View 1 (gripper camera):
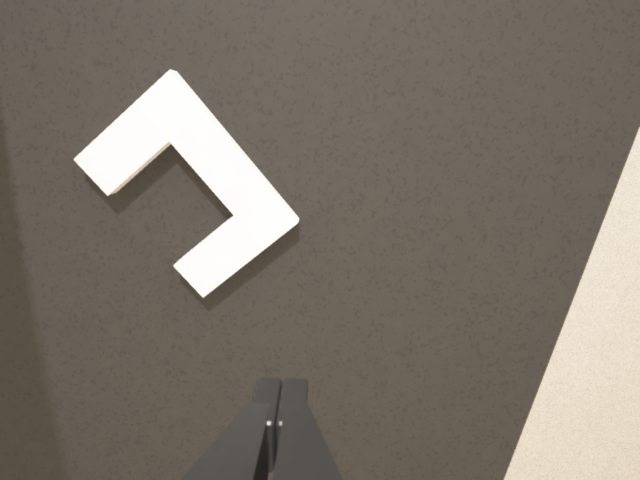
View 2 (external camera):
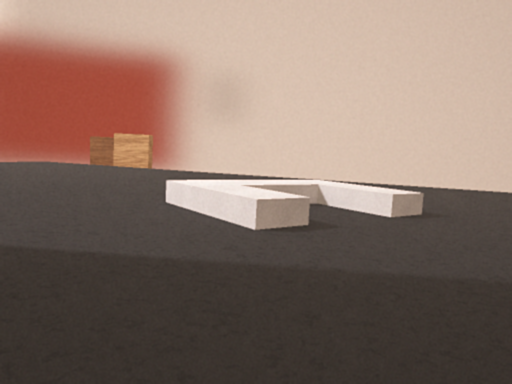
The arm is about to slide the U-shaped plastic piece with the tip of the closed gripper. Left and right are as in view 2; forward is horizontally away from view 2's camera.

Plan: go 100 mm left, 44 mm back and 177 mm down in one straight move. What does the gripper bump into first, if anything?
The table
